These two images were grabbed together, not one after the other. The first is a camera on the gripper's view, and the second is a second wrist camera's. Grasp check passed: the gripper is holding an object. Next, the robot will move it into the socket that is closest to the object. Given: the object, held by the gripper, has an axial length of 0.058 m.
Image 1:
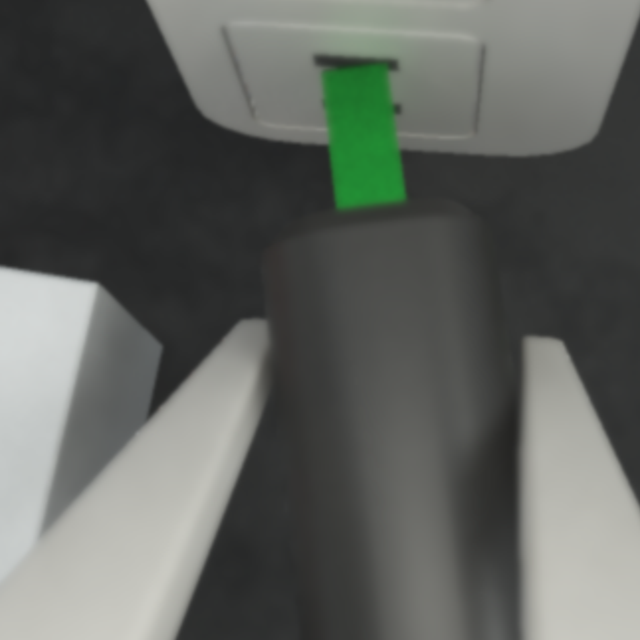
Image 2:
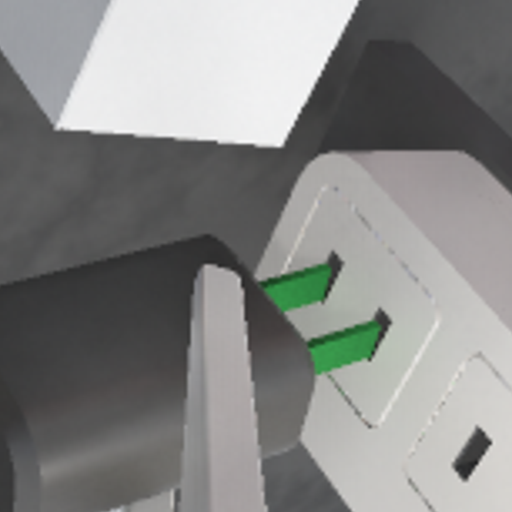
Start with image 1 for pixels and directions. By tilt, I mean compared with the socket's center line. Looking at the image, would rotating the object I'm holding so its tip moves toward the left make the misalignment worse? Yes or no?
Yes
